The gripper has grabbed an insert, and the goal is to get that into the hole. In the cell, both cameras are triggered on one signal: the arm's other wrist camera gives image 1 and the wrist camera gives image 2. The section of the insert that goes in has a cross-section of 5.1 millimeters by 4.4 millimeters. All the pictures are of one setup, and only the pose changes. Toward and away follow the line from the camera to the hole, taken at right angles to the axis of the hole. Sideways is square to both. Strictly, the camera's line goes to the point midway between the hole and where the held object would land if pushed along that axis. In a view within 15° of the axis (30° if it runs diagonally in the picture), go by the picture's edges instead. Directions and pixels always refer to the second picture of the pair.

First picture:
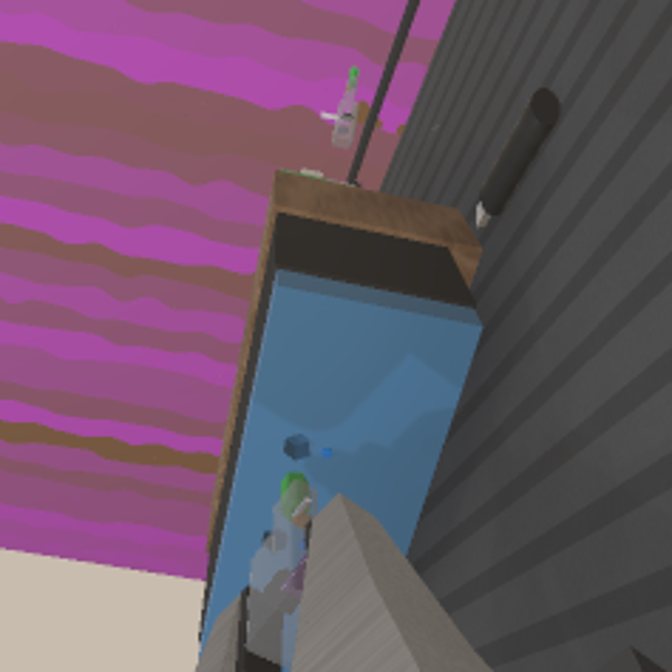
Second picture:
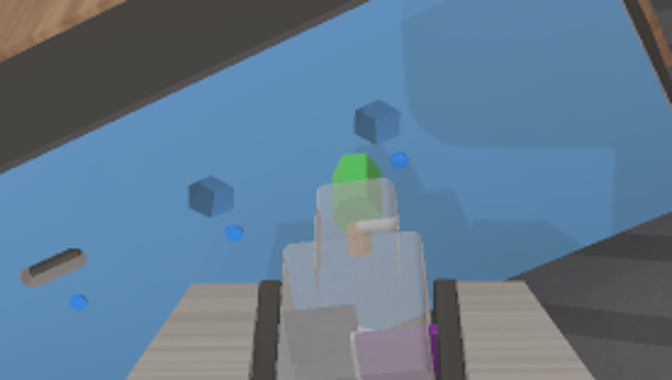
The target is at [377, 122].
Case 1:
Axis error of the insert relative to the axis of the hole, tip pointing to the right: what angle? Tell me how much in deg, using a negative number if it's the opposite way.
0
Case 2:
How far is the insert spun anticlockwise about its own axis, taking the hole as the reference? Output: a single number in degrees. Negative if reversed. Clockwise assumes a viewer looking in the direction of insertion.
-20
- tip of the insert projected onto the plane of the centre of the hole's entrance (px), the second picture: [356, 131]
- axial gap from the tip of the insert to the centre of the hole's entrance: 0.0083 m

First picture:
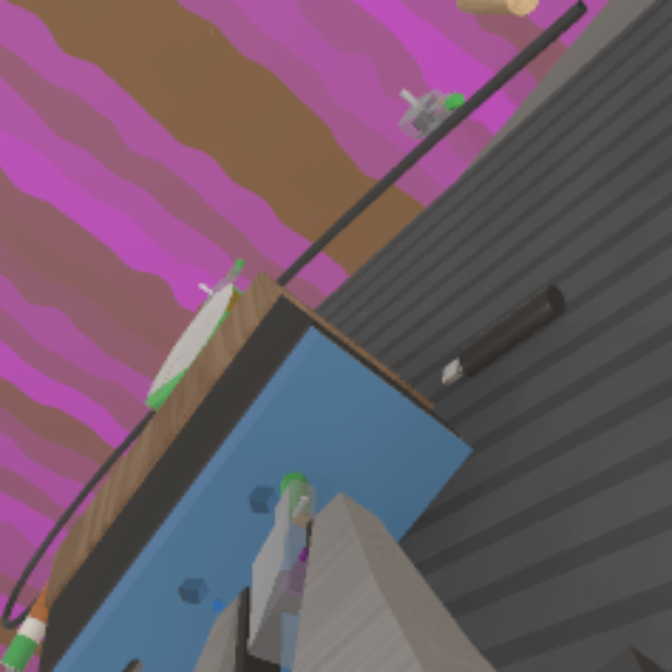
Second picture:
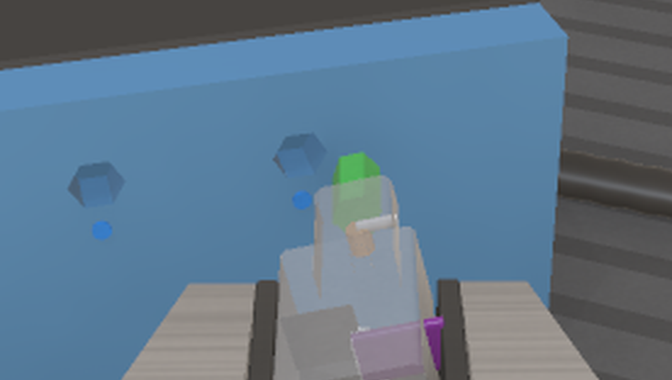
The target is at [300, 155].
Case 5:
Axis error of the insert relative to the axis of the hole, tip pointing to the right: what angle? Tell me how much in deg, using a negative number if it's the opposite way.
14
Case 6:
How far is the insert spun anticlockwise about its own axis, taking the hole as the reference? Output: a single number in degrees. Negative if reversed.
13
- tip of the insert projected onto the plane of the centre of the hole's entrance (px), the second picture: [354, 167]
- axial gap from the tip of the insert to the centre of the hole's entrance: 0.0008 m

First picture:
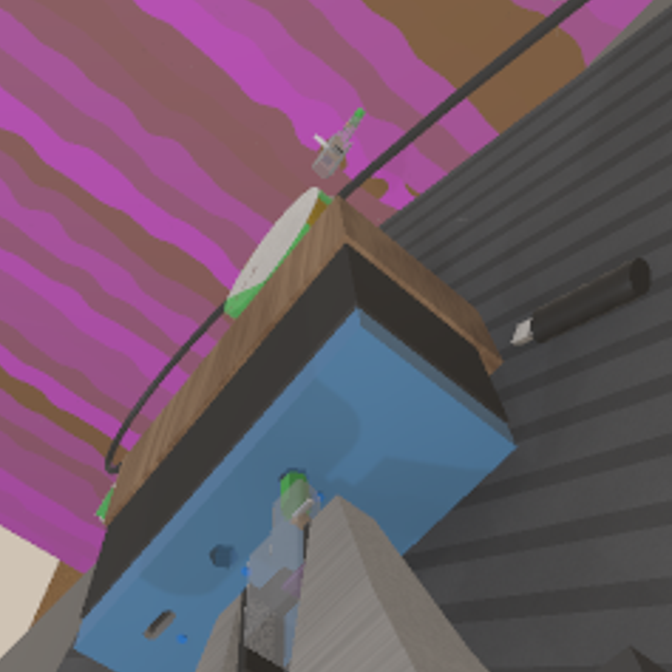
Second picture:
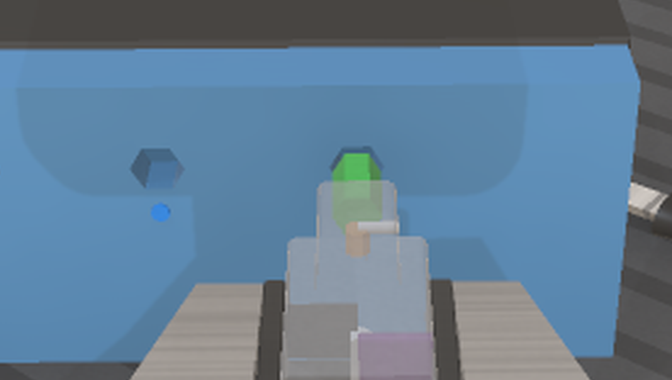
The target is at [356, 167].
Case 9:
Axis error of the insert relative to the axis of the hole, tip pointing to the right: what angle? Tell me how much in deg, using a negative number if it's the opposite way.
0
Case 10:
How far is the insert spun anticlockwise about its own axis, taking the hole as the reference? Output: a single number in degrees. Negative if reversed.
0
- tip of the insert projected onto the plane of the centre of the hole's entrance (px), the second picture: [356, 167]
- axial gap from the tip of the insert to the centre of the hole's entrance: 0.0007 m

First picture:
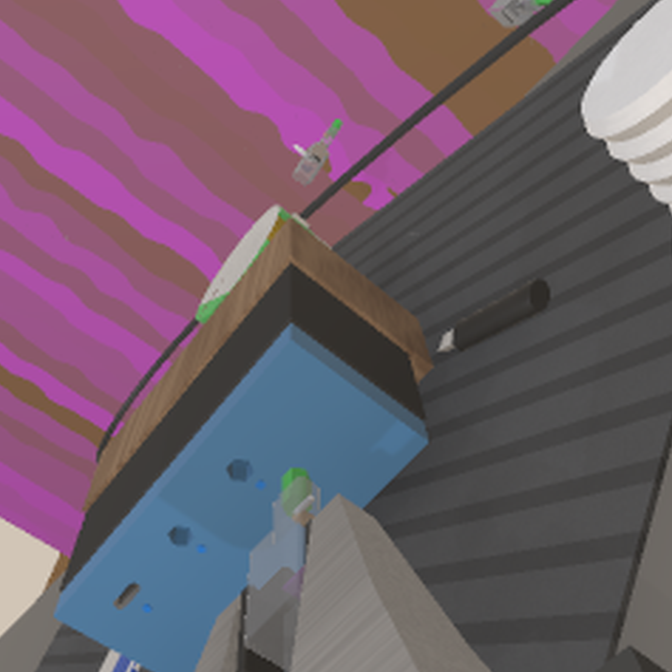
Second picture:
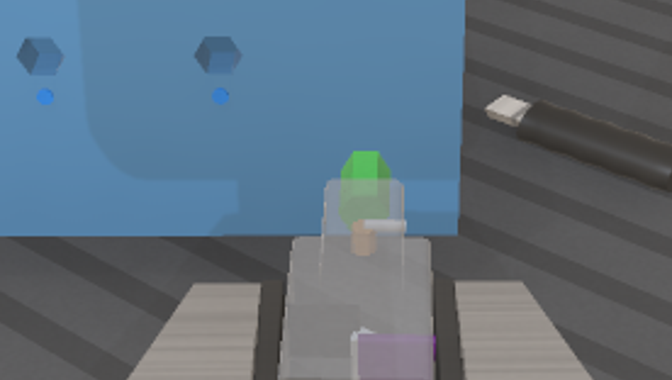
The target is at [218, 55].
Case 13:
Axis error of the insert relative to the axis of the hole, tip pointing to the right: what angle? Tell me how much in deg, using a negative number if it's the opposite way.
1
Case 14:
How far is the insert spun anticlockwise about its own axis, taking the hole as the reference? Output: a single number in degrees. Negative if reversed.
0
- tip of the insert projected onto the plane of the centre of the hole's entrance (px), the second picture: [365, 60]
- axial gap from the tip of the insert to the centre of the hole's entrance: 0.0240 m

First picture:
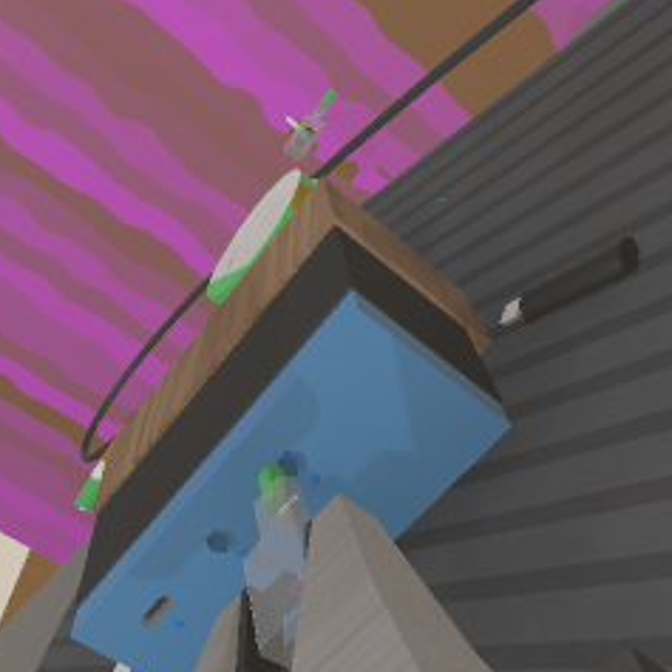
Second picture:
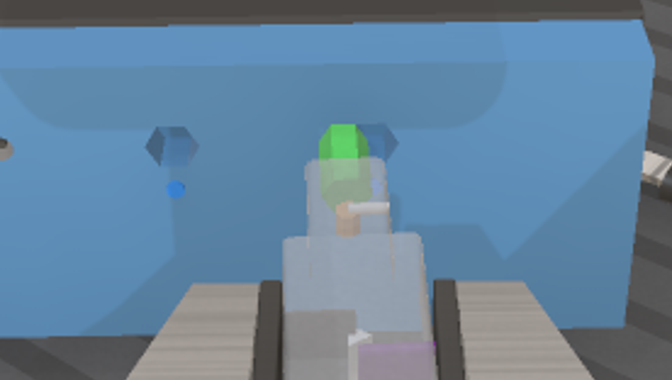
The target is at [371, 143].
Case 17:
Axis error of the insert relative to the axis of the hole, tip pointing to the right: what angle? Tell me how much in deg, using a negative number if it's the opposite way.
-2
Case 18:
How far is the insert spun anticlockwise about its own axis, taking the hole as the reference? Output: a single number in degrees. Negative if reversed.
0
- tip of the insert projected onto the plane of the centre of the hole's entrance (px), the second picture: [342, 127]
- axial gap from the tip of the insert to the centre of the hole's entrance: 0.0025 m
